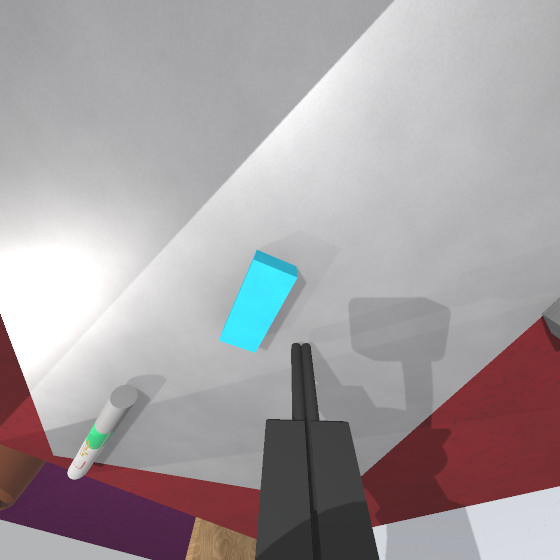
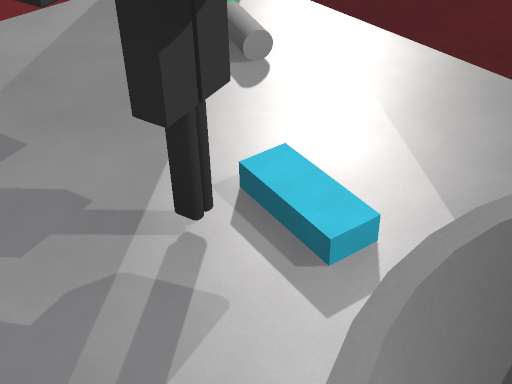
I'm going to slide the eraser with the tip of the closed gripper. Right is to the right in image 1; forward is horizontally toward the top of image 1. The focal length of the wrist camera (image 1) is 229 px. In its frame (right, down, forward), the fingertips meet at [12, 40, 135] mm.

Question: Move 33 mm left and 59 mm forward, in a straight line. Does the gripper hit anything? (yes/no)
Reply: yes

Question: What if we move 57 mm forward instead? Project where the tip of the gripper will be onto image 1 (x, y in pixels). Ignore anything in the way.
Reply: [306, 259]
